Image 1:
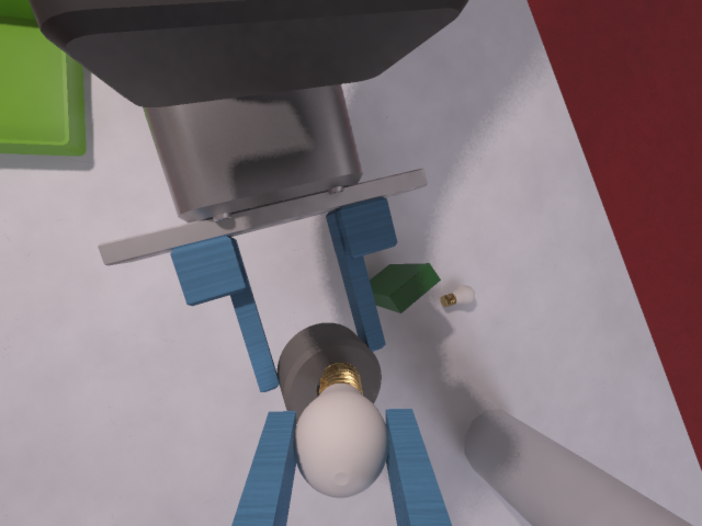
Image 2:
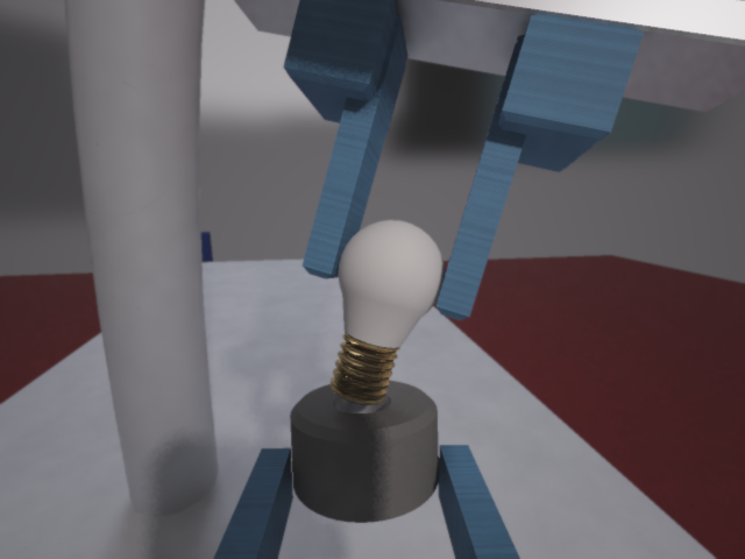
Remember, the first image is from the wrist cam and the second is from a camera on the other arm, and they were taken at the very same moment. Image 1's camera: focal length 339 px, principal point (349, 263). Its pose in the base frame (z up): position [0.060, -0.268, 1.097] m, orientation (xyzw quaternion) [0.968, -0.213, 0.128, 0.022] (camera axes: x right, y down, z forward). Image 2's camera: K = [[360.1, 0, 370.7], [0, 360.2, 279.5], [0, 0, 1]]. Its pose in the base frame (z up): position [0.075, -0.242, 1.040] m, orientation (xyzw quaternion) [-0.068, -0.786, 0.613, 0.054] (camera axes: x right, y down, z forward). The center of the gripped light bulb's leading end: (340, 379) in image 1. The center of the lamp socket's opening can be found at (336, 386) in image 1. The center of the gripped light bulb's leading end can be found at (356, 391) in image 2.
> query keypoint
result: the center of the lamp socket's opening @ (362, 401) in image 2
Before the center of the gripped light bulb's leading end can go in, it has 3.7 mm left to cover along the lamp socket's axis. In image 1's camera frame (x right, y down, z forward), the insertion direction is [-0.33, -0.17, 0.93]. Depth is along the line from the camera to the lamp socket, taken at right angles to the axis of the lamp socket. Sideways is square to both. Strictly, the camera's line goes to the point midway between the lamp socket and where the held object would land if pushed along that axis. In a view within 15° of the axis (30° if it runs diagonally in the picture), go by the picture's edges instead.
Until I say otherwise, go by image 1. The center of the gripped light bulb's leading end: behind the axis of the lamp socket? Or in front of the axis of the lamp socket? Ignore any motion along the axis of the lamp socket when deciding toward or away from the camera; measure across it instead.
in front
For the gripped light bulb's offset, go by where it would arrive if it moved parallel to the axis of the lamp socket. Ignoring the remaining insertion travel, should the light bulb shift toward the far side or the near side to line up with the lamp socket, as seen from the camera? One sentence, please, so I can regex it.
It should shift toward the far side.
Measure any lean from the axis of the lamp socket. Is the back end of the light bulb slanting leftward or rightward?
It slants leftward.
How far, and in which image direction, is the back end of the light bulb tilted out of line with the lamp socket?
16° to the left
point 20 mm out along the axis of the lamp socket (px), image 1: (360, 427)
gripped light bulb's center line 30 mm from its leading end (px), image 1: (341, 457)
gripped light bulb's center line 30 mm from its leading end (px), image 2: (397, 250)
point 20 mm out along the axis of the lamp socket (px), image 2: (359, 309)
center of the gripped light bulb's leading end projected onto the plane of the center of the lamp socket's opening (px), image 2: (357, 409)
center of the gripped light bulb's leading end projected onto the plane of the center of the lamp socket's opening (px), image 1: (336, 373)
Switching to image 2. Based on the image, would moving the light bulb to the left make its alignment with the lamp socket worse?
Yes
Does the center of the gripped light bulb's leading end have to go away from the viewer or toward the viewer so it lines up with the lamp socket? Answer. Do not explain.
away
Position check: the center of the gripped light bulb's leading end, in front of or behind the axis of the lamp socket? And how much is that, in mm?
in front, 4 mm
